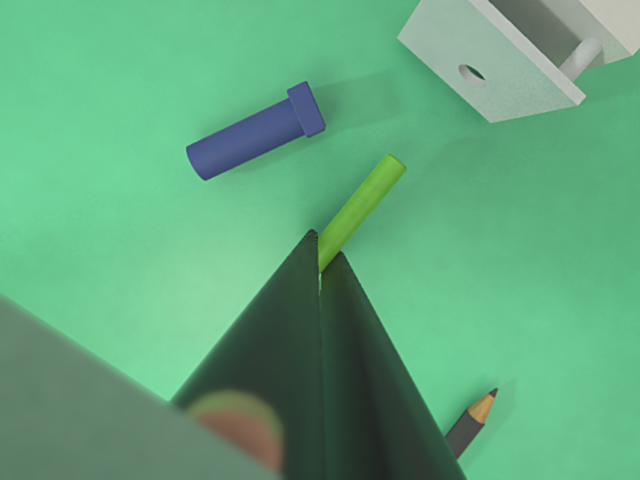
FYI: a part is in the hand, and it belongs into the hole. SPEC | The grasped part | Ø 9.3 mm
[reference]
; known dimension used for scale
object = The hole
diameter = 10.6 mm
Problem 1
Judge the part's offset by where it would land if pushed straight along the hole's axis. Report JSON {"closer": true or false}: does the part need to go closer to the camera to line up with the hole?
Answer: {"closer": true}
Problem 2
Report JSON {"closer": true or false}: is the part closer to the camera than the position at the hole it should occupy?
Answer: {"closer": false}
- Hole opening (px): [472, 76]
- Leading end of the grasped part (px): [397, 160]
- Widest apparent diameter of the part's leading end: 22 px
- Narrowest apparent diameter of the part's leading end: 3 px
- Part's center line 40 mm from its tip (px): [326, 246]
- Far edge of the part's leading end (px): [397, 161]
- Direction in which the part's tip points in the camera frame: [0.62, -0.76, -0.18]
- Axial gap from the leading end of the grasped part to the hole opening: 33 mm
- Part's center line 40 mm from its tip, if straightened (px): [326, 246]
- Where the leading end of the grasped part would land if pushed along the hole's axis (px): [463, 81]
